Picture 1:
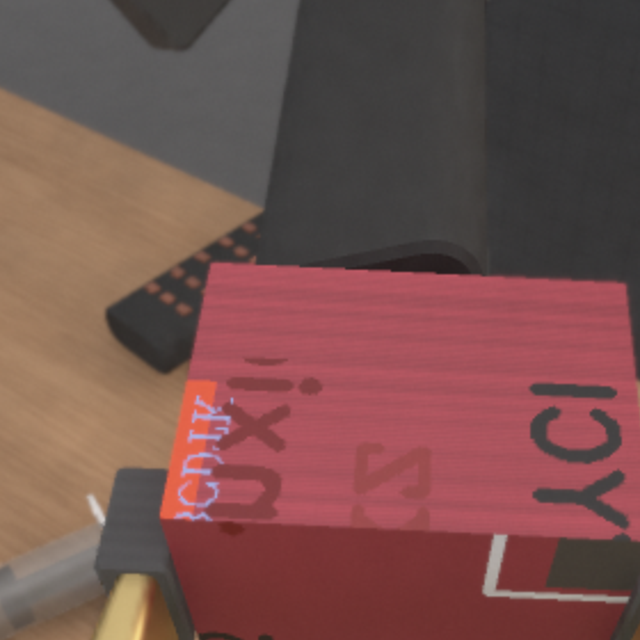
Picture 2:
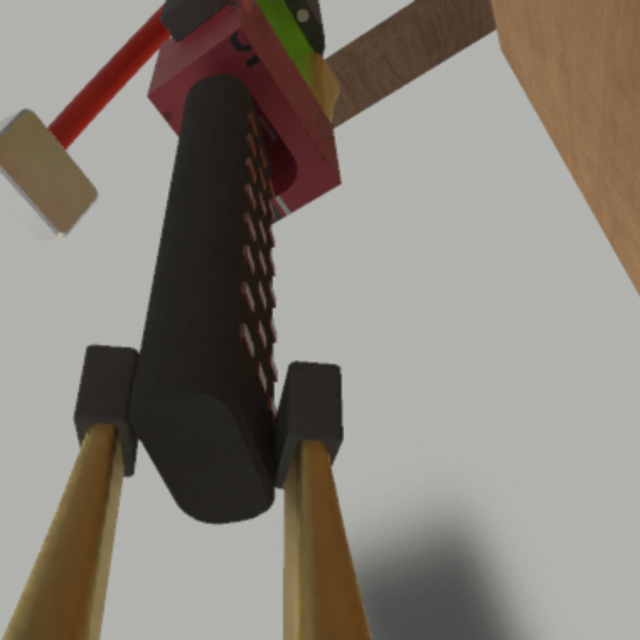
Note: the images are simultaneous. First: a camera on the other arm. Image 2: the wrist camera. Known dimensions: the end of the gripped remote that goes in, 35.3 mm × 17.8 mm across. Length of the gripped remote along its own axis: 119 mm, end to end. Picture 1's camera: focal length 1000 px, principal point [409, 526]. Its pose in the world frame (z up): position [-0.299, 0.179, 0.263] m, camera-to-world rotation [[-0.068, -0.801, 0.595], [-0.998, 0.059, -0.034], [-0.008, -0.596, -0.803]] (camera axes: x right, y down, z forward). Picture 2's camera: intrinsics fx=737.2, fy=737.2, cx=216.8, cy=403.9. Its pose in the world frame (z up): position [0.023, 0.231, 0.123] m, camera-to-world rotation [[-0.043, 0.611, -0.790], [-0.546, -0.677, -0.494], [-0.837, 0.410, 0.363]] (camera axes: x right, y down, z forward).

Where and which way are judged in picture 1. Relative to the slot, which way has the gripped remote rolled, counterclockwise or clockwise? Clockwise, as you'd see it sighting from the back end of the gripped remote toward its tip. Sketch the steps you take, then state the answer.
Across its tip, its midline runs from [264, 325] to [475, 285]
Matched to the slot, that would run from [255, 300] to [478, 311]
So it's rolled about 18° clockwise
Final answer: Clockwise
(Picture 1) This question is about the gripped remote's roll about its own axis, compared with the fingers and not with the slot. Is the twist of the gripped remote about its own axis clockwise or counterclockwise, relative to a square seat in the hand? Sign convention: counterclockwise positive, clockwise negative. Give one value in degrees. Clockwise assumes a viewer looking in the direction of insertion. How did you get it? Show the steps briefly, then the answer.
Across its tip, its midline runs from [264, 325] to [475, 285]
Square in the fingers, that would run from [286, 350] to [457, 256]
So it's rolled about 22° counterclockwise
Final answer: +22
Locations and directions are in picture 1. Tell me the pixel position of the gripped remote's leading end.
[367, 306]
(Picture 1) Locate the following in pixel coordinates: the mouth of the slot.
[420, 349]
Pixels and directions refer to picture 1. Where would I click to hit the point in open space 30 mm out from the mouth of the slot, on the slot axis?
[426, 208]
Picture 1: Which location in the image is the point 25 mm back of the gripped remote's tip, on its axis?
[376, 193]
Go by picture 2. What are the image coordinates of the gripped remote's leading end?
[229, 136]
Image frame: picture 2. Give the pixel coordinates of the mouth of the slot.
[246, 146]
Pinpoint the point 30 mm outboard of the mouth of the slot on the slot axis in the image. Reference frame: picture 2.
[244, 199]
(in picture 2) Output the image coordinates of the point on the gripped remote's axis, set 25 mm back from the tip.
[226, 181]
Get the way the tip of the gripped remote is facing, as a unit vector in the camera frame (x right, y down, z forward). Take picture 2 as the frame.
[0.05, -0.71, 0.71]
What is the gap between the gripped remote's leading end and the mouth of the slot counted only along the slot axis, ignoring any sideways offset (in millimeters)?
8.2
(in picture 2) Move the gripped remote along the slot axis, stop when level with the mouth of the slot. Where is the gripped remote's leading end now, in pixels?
[230, 124]
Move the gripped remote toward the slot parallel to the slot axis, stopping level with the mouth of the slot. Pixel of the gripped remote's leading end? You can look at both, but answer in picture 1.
[363, 347]
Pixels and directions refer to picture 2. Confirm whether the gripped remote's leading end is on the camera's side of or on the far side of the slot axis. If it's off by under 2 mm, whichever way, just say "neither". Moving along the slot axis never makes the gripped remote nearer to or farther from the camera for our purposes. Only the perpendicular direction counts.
Camera's side
